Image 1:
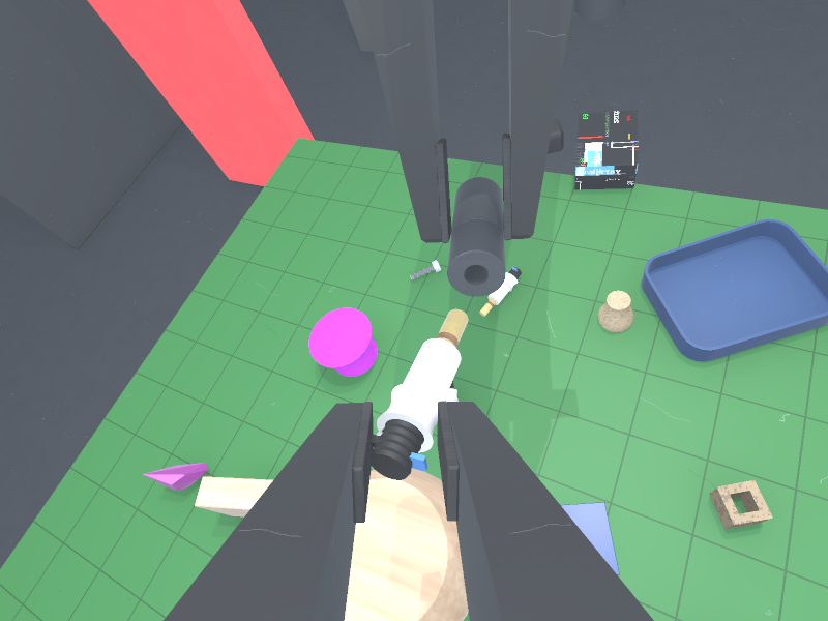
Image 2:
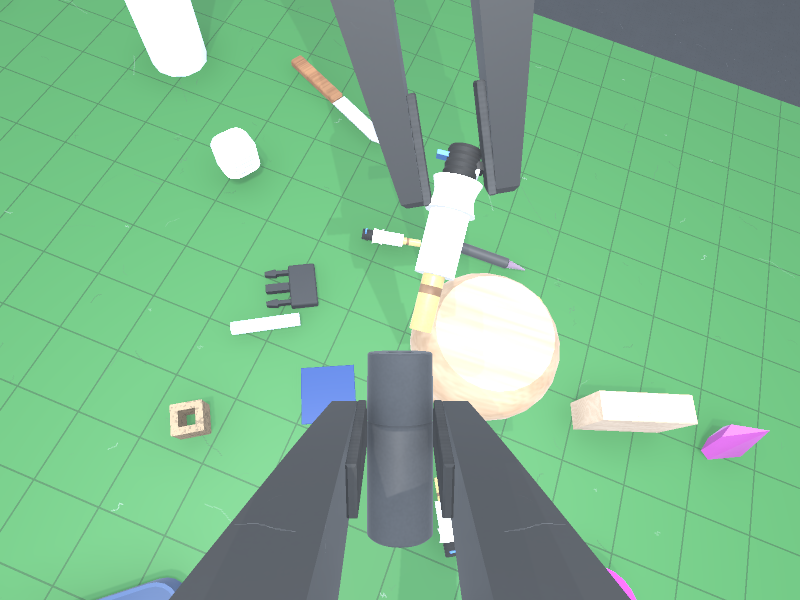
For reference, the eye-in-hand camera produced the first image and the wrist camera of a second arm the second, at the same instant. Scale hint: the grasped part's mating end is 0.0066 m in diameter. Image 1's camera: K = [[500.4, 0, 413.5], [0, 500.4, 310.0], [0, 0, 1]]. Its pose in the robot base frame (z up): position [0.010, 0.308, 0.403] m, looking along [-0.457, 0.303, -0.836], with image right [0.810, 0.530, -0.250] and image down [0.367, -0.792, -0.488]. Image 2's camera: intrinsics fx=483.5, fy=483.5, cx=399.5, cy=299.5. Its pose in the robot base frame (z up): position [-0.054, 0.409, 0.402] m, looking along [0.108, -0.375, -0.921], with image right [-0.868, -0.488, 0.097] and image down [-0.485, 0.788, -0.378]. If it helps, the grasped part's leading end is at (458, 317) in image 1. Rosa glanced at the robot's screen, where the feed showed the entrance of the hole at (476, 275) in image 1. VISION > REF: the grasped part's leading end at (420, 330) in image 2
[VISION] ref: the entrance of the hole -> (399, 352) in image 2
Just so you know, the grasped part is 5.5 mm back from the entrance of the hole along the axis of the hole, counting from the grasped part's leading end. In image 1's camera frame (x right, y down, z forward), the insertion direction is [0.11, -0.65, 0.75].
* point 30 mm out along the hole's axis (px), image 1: (473, 346)
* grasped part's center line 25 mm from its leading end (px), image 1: (431, 375)
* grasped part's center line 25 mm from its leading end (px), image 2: (441, 247)
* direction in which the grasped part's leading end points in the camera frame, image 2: [-0.25, 0.97, -0.02]
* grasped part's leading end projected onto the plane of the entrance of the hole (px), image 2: (420, 349)
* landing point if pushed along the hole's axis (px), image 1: (459, 305)
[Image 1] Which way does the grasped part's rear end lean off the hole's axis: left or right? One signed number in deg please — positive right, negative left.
-14
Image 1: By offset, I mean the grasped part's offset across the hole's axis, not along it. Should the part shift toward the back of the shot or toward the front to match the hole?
Toward the front
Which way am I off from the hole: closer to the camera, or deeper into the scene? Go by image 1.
Deeper into the scene.
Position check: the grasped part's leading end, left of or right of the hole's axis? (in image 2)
right
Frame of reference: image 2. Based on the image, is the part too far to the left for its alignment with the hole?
No
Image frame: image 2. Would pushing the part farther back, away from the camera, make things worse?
Yes
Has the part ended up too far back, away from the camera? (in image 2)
Yes
